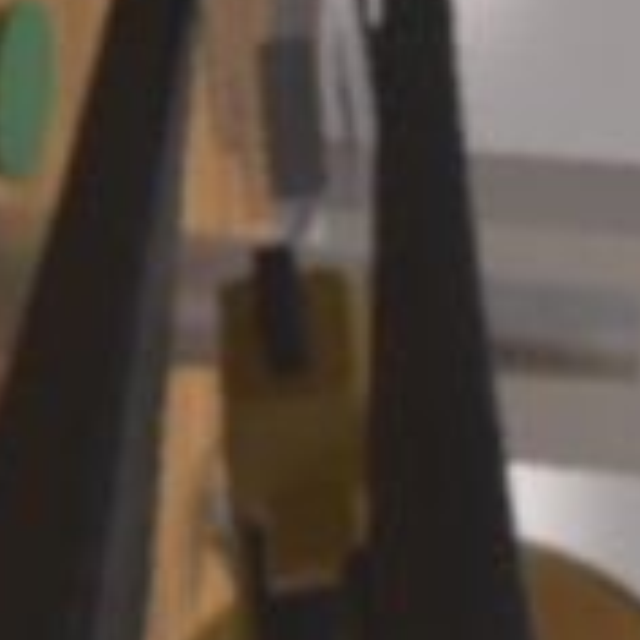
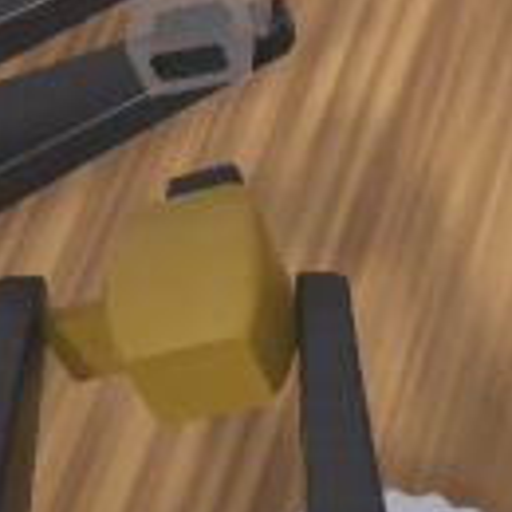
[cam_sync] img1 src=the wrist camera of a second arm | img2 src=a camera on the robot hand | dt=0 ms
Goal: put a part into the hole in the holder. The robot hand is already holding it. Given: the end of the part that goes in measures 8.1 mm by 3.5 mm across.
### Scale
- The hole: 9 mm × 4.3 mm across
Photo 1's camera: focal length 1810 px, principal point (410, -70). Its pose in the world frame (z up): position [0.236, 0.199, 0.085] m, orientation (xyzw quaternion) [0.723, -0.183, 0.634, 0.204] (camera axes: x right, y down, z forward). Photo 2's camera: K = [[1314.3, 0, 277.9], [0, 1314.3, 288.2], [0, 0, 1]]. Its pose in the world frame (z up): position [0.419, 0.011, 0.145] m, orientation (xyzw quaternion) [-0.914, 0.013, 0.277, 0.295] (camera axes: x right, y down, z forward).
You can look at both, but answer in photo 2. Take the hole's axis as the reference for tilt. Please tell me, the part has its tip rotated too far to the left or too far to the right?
Too far to the left.
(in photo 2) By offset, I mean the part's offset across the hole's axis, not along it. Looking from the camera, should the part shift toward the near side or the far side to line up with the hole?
Near side
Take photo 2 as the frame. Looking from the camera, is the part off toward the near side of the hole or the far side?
Far side
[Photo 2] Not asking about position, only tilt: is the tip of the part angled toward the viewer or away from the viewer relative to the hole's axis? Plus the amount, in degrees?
7 degrees away
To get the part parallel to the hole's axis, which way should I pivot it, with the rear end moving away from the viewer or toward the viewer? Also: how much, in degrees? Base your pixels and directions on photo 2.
7 degrees away
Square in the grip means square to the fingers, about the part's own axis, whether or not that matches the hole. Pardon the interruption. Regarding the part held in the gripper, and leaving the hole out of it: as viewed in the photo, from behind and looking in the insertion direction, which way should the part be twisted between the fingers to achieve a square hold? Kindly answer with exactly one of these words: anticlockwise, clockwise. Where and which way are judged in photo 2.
clockwise
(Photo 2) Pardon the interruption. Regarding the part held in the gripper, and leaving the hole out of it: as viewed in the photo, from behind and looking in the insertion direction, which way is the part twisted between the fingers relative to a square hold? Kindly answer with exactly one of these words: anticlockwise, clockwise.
anticlockwise
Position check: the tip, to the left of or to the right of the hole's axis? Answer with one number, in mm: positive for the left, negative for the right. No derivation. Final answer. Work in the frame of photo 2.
-3.0
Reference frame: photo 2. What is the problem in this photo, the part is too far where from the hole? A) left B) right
B
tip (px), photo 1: (273, 281)
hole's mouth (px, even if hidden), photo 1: (294, 153)
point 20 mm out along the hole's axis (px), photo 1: (308, 327)
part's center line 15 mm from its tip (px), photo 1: (300, 383)
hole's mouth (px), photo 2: (189, 63)
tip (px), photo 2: (205, 181)
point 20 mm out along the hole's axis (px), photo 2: (176, 193)
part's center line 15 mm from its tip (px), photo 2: (203, 280)
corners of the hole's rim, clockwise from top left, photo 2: (146, 56), (220, 42), (231, 69), (159, 83)
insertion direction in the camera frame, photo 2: [0.03, -0.80, 0.60]
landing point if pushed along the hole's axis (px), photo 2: (214, 74)
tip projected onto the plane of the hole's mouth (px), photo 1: (259, 134)
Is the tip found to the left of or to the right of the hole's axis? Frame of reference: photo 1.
left
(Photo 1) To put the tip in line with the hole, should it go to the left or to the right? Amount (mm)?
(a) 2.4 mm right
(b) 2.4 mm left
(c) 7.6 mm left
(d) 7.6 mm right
a
